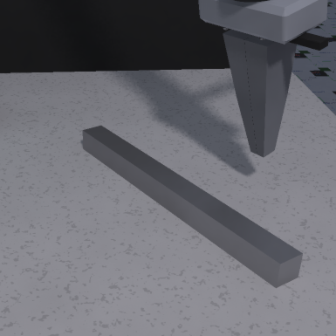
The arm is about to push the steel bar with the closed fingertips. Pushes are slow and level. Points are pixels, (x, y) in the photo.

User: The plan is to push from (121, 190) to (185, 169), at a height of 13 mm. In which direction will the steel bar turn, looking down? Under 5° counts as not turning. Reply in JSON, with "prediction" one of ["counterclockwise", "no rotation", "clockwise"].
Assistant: {"prediction": "clockwise"}
